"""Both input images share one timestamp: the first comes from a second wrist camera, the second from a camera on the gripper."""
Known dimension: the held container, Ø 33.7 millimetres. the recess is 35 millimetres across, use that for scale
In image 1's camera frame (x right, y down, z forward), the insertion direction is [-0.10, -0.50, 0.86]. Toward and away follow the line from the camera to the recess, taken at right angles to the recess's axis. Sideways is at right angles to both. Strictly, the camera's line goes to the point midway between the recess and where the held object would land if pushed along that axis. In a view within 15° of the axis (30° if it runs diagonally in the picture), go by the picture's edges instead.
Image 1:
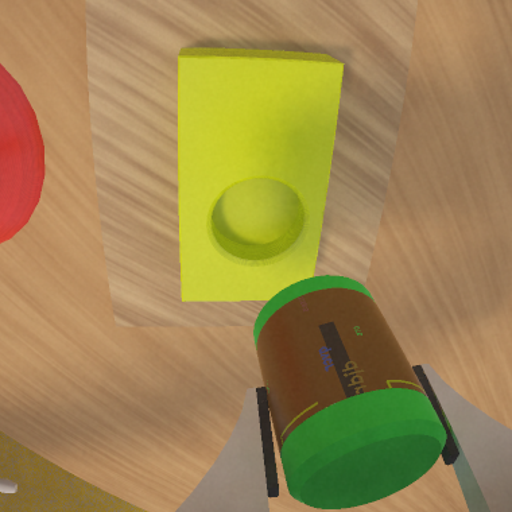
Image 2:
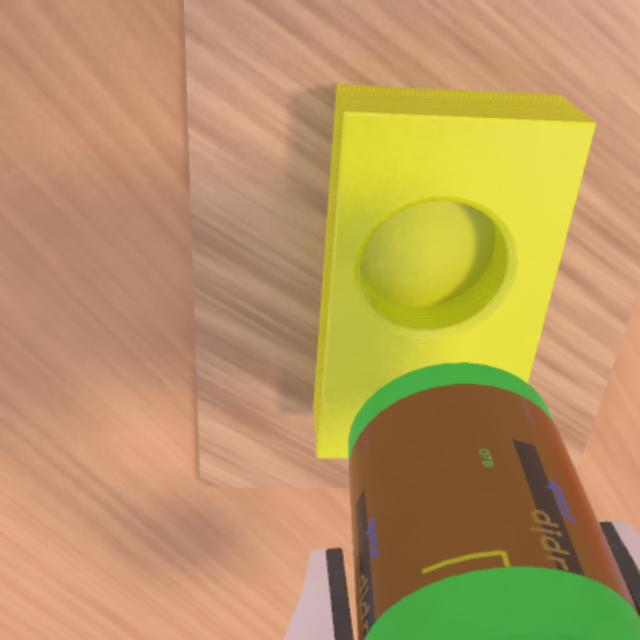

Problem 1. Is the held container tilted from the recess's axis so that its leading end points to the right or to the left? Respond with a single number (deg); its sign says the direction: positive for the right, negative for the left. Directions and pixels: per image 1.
-2

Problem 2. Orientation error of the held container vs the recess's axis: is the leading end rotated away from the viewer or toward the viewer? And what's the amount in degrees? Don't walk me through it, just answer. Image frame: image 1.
Toward, 1 deg

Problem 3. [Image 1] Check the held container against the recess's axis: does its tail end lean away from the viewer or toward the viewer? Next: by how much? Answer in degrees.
Away, 1 deg
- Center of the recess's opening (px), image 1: (258, 223)
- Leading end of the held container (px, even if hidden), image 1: (314, 321)
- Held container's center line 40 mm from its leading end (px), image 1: (361, 444)
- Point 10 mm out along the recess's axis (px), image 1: (262, 237)
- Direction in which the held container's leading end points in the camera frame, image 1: [-0.14, -0.49, 0.86]
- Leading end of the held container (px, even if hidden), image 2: (447, 436)
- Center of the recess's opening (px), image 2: (435, 272)
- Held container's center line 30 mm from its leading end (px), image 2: (485, 596)
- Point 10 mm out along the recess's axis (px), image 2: (443, 294)
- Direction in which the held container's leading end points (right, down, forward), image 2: [0.01, -0.50, 0.87]
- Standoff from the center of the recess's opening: 55 mm
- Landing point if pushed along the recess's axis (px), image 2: (400, 274)
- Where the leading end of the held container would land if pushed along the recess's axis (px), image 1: (281, 221)

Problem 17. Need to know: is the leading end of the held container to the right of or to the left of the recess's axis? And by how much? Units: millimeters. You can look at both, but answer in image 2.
Left, 8 mm

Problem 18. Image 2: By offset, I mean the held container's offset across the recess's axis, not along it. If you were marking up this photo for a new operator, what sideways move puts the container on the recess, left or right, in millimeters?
Right, 8 mm
